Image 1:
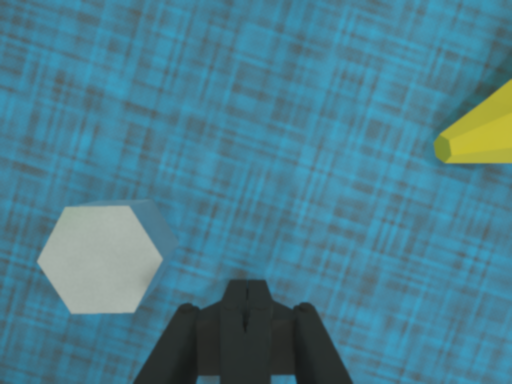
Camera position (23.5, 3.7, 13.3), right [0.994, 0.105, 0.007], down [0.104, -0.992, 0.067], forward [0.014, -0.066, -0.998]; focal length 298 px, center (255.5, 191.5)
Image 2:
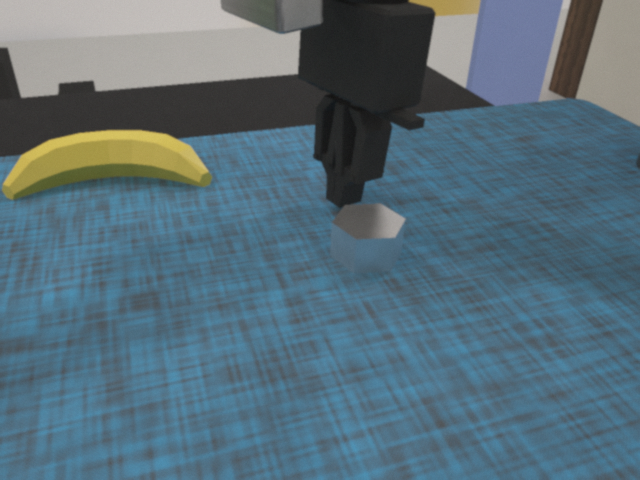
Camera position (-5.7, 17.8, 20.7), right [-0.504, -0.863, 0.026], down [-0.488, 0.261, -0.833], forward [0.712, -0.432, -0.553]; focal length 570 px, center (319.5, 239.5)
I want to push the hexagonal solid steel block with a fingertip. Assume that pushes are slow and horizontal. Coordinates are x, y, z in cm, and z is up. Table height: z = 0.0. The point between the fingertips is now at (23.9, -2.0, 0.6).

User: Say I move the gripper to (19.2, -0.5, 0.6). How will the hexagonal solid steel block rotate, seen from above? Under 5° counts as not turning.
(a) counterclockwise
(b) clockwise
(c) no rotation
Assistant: c

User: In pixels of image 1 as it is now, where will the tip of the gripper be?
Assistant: (143, 256)

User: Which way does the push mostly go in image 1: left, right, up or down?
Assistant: left
